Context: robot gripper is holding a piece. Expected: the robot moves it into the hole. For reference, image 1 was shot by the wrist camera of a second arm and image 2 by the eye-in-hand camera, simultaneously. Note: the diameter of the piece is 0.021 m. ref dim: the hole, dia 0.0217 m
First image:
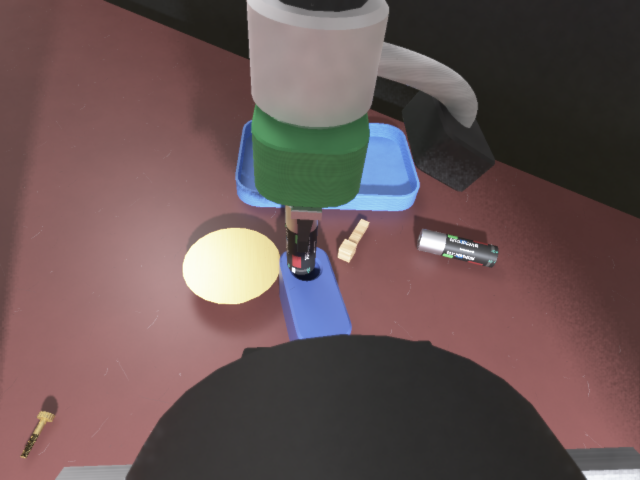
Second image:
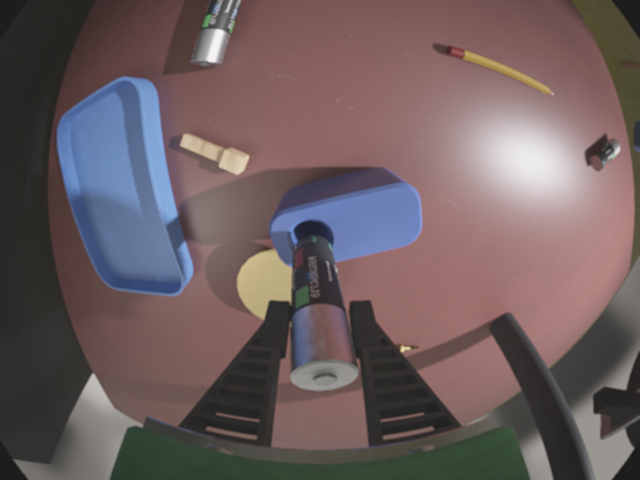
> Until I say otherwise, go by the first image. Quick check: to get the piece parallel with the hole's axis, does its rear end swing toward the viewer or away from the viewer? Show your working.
If it were straight, the piece would be seen about 38° from end-on
It's seen about 34° from end-on
Its rear end leans 38 - 34 = 4° toward the viewer, so its tip points away from the viewer
Answer: away
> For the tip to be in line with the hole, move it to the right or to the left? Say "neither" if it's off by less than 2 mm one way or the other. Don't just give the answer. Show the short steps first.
Tip at (301, 262), hole at (306, 267)
Gap along the axis ≈ 6.9 mm
Pushed straight in, it lands at (300, 268)
Its miss has a component of 5.3 px to the left
Scale that way ≈ 1.33 px/mm
Offset = 5.3 / 1.33 = 4.0 mm
Answer: right
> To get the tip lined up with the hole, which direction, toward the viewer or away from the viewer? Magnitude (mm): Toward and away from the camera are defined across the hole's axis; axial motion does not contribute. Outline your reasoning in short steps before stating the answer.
The first image: tip at (301, 262), hole at (306, 267)
The second image: tip at (312, 252), hole at (310, 239)
Let g be the gap along the axis, d the offset away from the first image's camera, and s the offset to the right in the first image
s ≈ -4.0 mm
In the first image it looks 3.1 mm out along the axis: 0.61 g + 0.79 d + 0.01 s = 3.1
In the second image it looks 1.6 mm across the axis (right is positive): -1.0 d - 0.05 s = 1.6
Solving: g = 7.0 mm, d = -1.4 mm
Answer: 1.4 mm away
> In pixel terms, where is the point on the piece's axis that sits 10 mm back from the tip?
(301, 255)
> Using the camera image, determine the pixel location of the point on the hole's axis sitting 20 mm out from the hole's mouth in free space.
(307, 250)
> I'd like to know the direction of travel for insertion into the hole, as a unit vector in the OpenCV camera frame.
[-0.08, 0.66, 0.75]
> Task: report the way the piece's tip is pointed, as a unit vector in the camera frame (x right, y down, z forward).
[-0.05, 0.60, 0.80]
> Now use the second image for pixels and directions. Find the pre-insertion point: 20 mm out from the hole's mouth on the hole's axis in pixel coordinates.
(309, 259)
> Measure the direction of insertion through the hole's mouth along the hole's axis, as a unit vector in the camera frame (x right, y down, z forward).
[0.00, -0.47, 0.88]
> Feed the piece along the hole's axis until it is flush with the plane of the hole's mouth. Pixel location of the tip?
(313, 246)
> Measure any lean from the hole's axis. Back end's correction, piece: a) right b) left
b
